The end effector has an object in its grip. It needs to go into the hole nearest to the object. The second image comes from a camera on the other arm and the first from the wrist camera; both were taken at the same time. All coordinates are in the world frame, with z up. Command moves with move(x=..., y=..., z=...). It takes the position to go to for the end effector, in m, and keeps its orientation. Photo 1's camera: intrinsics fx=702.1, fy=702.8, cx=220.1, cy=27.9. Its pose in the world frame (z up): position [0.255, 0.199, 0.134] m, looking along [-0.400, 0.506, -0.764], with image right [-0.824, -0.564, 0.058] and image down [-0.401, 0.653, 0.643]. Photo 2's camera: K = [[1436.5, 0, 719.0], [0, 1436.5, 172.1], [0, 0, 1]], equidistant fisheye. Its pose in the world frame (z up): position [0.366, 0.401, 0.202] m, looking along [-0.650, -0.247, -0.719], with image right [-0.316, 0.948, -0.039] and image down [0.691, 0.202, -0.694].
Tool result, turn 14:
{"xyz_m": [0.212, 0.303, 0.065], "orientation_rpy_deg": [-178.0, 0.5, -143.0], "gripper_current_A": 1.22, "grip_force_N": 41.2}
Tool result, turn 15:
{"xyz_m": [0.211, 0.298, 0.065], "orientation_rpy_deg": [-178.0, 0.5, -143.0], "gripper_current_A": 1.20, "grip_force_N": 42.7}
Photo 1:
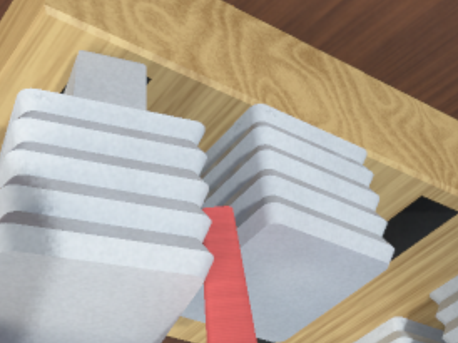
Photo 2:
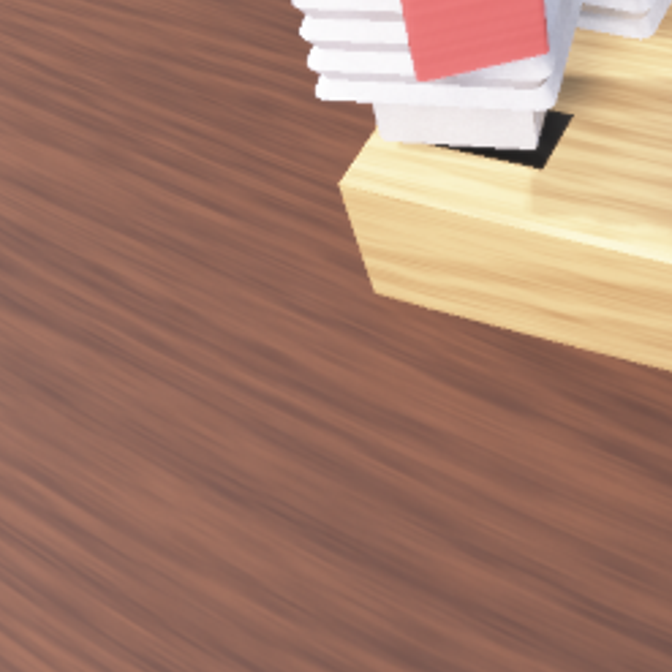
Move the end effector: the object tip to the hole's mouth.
move(x=0.211, y=0.301, z=0.064)
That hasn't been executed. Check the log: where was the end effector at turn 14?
[0.212, 0.303, 0.065]
